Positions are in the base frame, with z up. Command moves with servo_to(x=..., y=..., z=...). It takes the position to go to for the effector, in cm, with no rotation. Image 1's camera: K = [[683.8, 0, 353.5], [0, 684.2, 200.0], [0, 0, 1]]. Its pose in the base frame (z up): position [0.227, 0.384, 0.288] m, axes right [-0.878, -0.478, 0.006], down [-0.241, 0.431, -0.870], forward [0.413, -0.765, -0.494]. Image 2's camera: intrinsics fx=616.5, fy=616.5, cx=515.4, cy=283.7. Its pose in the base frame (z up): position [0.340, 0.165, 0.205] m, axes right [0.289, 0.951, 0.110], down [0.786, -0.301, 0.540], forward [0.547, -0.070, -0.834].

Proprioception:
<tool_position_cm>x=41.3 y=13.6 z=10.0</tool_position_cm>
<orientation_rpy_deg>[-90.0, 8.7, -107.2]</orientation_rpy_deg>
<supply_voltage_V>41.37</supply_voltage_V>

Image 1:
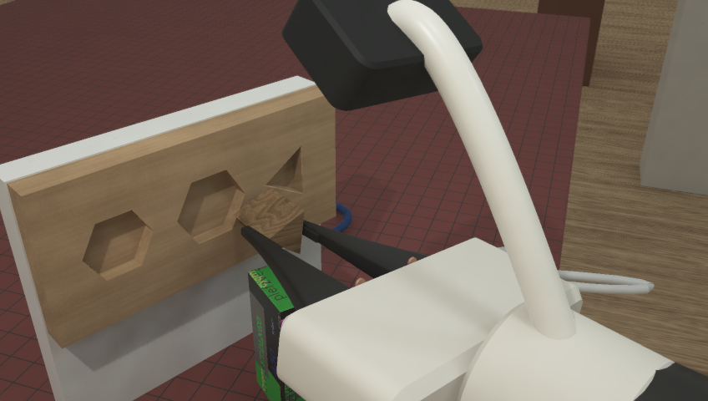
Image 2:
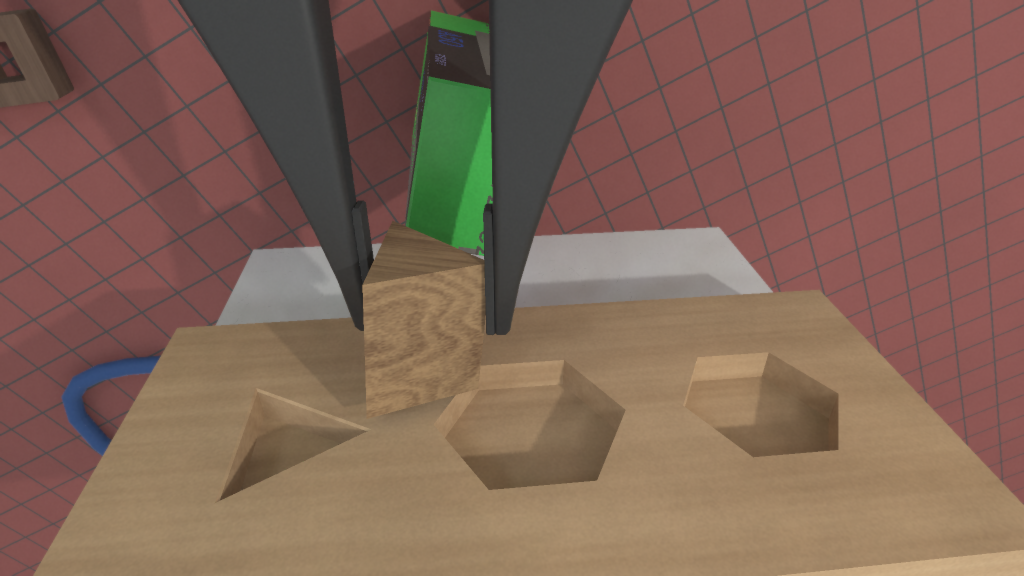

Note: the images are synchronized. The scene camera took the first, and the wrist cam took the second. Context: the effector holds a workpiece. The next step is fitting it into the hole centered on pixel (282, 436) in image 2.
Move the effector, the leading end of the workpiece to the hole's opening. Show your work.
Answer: Now at x=41.3 y=13.6 z=10.0
Move by x=-0.5 y=-2.7 z=1.1
x: 41.3 - 0.5 = 40.8
y: 13.6 - 2.7 = 10.9
z: 10.0 + 1.1 = 11.1
So: servo_to(x=40.8, y=10.9, z=11.1)
